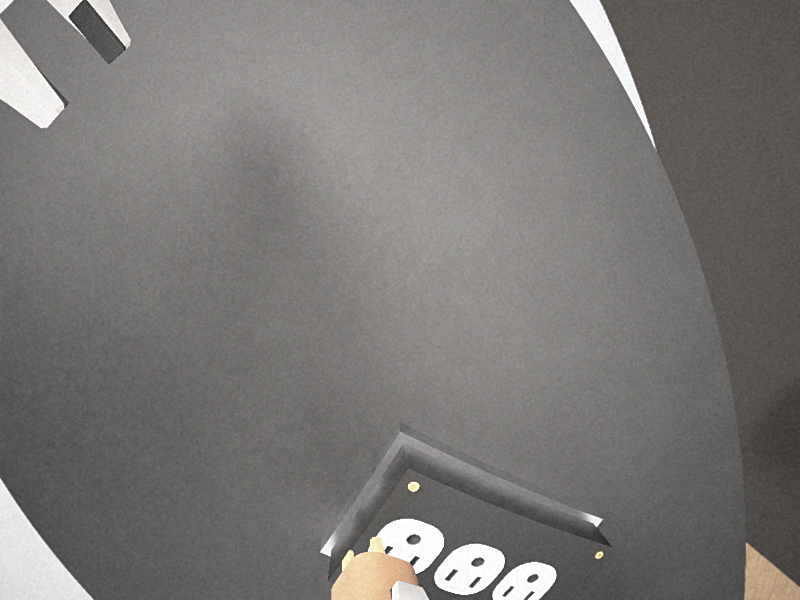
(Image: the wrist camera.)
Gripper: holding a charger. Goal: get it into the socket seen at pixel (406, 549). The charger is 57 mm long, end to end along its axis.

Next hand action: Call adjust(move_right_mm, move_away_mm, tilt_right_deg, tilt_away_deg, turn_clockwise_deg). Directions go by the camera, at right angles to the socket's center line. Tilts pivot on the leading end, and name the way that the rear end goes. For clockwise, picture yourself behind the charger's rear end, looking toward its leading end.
adjust(14.4, 8.6, -4, 2, 1)
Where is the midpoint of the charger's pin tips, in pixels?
(369, 551)
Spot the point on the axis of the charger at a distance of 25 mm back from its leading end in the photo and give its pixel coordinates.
(374, 595)
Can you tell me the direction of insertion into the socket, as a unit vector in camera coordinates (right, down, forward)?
[-0.06, -0.12, 0.99]
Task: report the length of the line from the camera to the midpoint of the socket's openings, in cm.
18.1 cm
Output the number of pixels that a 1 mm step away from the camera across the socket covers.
1.8
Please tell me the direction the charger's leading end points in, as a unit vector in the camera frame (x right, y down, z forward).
[-0.12, -0.08, 0.99]
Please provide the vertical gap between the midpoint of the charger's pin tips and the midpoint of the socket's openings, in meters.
0.010 m
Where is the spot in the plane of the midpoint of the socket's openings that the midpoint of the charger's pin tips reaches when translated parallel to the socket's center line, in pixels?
(368, 535)
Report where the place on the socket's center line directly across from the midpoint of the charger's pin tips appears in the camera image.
(408, 565)
